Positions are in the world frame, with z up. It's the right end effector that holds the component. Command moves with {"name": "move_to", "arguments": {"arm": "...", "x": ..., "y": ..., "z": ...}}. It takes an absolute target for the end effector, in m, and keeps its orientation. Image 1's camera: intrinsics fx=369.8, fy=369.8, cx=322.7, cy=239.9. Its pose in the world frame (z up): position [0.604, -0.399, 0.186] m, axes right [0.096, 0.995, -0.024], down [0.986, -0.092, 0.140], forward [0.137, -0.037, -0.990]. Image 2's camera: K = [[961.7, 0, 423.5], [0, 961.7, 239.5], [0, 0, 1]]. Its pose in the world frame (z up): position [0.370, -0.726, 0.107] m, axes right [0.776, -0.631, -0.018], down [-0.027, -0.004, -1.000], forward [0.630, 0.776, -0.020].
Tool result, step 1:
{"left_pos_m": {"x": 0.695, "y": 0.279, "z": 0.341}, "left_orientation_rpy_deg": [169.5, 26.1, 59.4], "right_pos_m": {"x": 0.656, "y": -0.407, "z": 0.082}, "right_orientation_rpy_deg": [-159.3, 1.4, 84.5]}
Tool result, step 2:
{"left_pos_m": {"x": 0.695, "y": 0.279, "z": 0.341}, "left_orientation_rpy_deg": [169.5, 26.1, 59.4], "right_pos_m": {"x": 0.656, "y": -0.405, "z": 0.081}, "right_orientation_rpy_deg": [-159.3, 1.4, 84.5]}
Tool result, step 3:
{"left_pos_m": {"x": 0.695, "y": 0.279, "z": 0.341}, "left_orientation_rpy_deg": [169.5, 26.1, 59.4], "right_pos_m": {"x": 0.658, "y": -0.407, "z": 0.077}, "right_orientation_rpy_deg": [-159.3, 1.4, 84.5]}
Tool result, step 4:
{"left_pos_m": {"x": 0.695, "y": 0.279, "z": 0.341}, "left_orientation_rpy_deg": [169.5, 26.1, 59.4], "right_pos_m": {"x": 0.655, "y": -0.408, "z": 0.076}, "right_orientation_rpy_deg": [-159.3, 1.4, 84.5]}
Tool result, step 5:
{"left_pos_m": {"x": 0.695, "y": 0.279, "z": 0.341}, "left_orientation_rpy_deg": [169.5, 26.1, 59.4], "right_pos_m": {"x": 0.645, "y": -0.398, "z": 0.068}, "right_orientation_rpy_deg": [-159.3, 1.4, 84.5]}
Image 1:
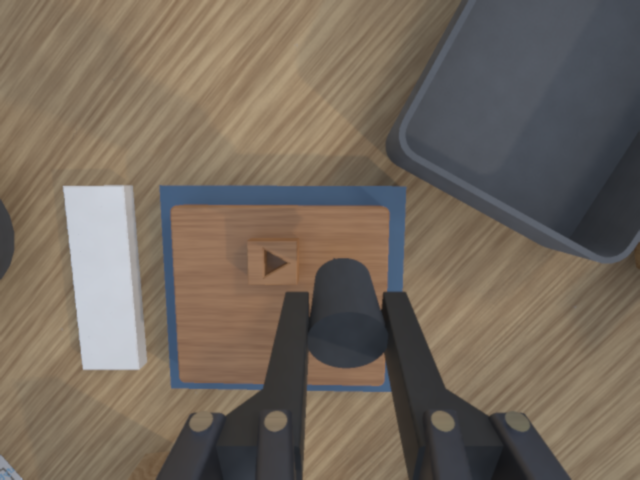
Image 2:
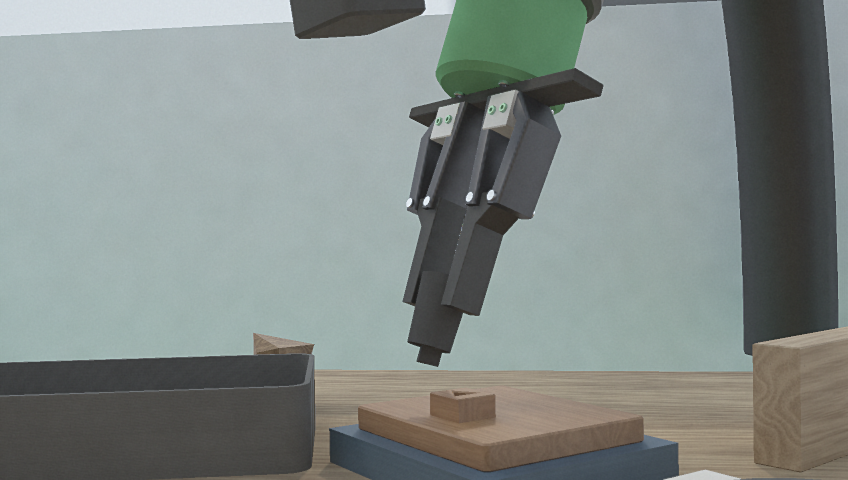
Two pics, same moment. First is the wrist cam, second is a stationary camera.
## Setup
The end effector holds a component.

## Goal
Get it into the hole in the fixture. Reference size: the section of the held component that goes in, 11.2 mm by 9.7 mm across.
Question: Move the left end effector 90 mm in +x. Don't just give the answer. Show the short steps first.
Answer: Now at {"x": 0.695, "y": 0.279, "z": 0.341}
Move by {"x": 0.090, "y": 0.000, "z": 0.000}
x: 0.695 + 0.090 = 0.785
y: 0.279 + 0.000 = 0.279
z: 0.341 + 0.000 = 0.341
=> {"name": "move_to", "arguments": {"arm": "left", "x": 0.785, "y": 0.279, "z": 0.341}}
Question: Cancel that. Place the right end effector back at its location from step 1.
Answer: {"name": "move_to", "arguments": {"arm": "right", "x": 0.656, "y": -0.407, "z": 0.082}}
